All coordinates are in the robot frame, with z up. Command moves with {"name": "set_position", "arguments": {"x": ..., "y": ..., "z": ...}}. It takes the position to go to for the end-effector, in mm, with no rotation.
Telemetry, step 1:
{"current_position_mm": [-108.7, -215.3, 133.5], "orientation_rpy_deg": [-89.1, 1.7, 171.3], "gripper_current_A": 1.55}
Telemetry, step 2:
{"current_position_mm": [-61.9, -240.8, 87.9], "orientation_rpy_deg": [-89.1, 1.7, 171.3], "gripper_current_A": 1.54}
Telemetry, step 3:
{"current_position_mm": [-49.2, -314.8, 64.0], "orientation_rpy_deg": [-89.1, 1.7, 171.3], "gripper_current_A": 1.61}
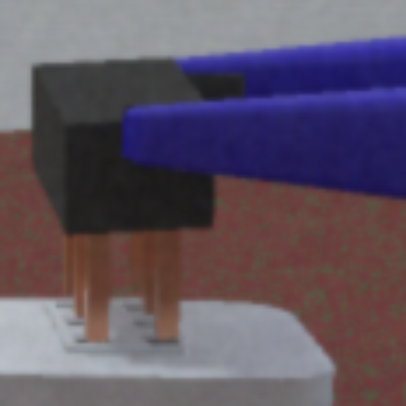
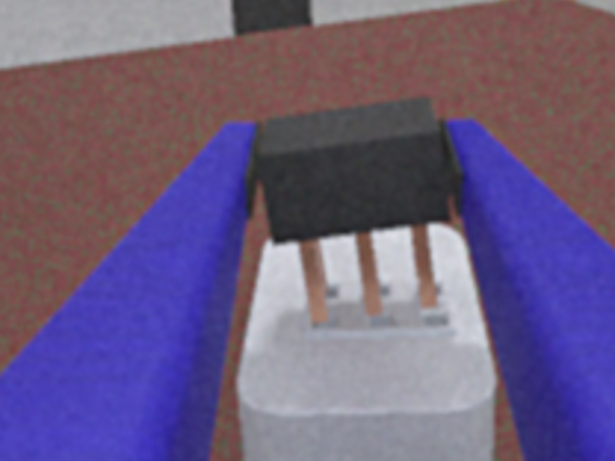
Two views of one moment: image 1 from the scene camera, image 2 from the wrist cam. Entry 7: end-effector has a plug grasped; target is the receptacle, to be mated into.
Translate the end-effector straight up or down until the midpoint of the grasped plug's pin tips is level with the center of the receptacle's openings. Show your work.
Now at [-49.2, -314.8, 64.0]
Move by [0.0, 0.0, -2.1]
x: -49.2 + 0.0 = -49.2
y: -314.8 + 0.0 = -314.8
z: 64.0 - 2.1 = 61.9
Answer: {"name": "set_position", "arguments": {"x": -49.2, "y": -314.8, "z": 61.9}}
